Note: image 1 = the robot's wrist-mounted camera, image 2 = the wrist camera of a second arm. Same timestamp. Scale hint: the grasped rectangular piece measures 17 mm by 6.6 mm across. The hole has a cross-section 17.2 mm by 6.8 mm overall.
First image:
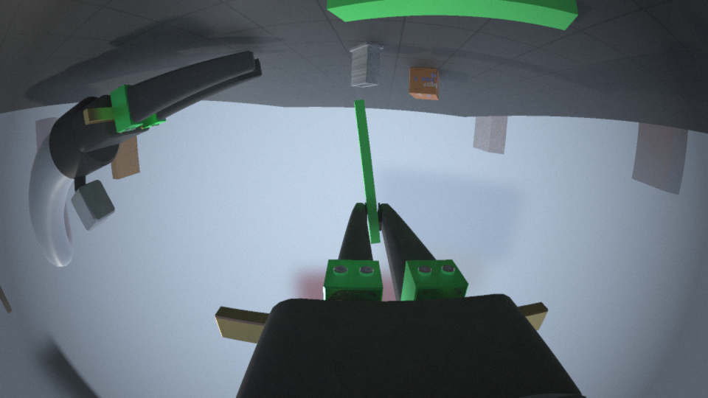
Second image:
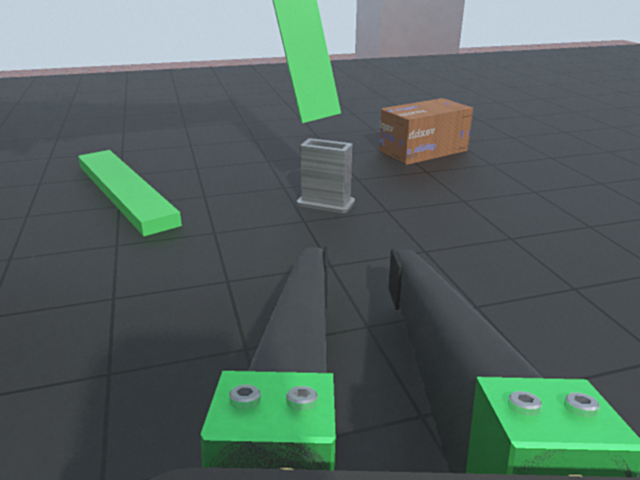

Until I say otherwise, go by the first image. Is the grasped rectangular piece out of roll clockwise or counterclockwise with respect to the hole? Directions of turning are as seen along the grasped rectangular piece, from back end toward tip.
Counterclockwise
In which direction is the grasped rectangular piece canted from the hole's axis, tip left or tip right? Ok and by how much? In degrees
9° left
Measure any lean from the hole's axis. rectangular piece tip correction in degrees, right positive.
9
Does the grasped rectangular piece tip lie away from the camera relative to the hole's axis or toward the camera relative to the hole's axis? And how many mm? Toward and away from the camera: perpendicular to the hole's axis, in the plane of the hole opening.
3.5 mm toward
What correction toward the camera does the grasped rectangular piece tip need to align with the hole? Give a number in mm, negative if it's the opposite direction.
-3.5
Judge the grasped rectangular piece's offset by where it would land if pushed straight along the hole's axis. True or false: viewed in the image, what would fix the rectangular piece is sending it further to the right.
True
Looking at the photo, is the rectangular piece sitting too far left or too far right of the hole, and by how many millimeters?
Too far left, 3.3 mm
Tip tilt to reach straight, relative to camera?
11° toward the camera.
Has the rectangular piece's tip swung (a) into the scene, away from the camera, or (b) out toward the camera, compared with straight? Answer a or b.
a
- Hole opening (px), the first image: [364, 85]
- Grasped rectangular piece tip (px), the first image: [359, 103]
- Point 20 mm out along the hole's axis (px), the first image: [363, 112]
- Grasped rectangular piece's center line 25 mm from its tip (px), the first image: [363, 137]
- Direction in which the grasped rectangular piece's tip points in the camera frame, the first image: [-0.12, -0.99, -0.10]
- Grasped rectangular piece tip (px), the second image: [320, 117]
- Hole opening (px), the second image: [326, 144]
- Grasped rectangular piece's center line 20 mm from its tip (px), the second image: [310, 70]
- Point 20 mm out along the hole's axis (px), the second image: [326, 100]
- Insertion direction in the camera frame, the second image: [0.00, 0.88, 0.48]
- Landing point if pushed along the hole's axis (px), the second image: [320, 147]
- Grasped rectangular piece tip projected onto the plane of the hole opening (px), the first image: [359, 84]
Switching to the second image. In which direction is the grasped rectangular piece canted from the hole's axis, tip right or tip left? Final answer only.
Right
